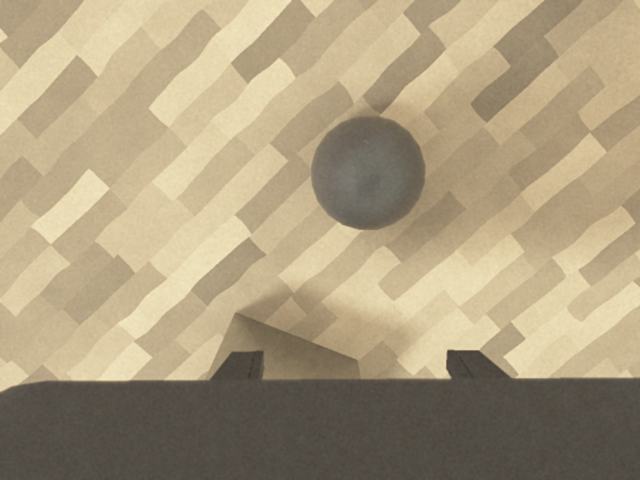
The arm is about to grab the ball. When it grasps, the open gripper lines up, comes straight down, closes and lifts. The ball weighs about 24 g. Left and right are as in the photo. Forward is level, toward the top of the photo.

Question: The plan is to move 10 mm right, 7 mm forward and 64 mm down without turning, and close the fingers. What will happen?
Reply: The fingers miss it, and close on air.

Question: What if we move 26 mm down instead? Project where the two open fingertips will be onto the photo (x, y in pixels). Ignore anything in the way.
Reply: (273, 320) and (423, 319)

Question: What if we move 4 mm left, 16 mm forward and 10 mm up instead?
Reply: (241, 316) and (444, 315)

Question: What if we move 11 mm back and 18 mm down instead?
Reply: (271, 365) and (427, 364)

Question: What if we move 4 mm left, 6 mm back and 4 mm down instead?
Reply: (253, 374) and (427, 373)

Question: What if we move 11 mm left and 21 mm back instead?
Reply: (225, 430) and (400, 428)

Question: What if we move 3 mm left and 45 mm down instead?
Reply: (269, 298) and (402, 297)

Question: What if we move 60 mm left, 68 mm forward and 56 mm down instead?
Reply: (101, 100) and (239, 100)

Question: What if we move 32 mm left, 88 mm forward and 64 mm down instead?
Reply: (185, 42) and (320, 42)
